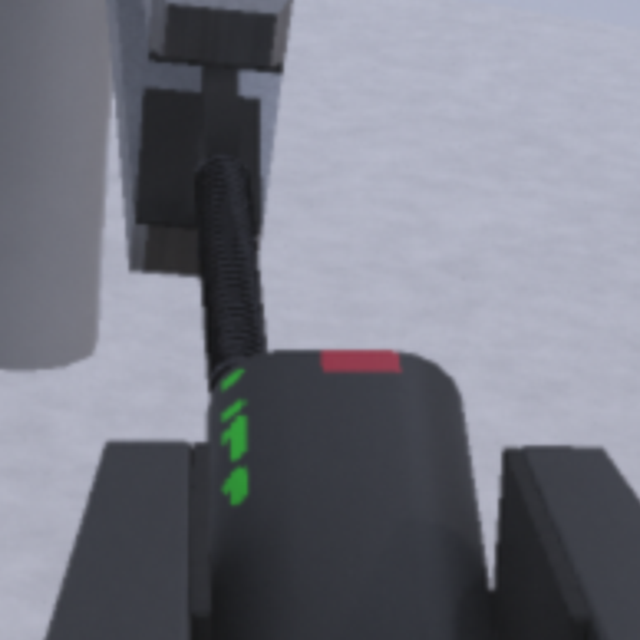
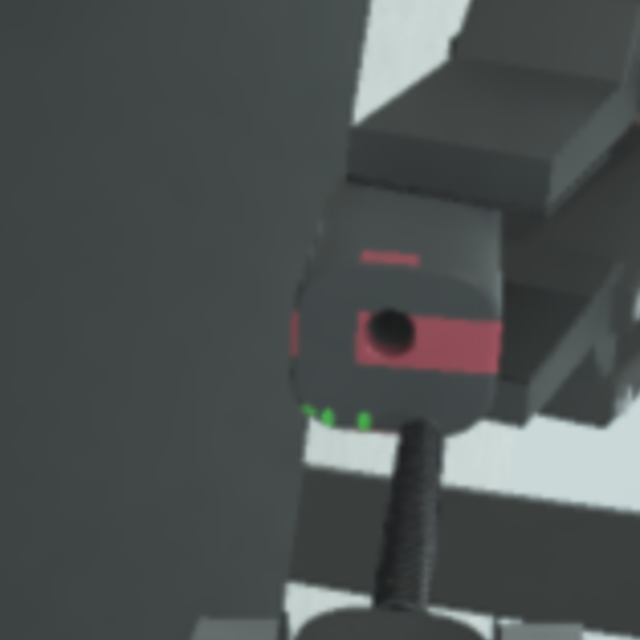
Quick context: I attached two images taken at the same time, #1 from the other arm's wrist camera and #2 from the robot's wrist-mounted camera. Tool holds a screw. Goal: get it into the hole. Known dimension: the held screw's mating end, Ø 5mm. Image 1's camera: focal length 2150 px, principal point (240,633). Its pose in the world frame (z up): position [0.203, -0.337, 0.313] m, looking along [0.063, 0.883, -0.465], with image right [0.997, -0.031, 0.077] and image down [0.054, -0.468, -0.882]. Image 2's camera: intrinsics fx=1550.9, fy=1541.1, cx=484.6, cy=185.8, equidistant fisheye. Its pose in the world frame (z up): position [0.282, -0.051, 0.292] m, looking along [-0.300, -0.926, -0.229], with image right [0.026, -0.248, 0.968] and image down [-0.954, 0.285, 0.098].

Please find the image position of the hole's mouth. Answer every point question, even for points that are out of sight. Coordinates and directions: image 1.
(358,465)
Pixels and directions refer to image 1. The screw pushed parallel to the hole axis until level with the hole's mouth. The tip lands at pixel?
(240,421)
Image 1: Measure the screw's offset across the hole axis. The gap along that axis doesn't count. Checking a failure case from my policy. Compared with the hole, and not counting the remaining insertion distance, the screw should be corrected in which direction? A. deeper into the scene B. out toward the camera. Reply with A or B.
A
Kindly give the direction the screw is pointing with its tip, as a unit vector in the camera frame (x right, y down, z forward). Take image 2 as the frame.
[0.03, -0.33, 0.94]
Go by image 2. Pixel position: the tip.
(422,437)
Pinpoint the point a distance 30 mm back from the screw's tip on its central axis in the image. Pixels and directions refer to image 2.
(399,610)
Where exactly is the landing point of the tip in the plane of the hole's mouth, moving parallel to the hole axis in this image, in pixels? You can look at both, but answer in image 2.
(423,418)
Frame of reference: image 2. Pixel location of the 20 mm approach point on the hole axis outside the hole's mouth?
(376,422)
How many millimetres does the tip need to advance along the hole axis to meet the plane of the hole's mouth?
4.3 mm
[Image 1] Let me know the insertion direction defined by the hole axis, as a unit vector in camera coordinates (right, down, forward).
[0.01, 0.67, -0.74]
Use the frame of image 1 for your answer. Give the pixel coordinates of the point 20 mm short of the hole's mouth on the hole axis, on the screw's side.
(346,317)
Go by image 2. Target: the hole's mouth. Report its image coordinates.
(390,334)
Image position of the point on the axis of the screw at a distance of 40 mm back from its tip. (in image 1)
(218,135)
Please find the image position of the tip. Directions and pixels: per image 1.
(239,387)
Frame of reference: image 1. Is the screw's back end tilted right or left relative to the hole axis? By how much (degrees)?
left, 2°
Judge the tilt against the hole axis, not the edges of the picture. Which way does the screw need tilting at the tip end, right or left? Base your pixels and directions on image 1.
Left
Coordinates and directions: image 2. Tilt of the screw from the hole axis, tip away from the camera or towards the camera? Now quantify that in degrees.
towards, 2°
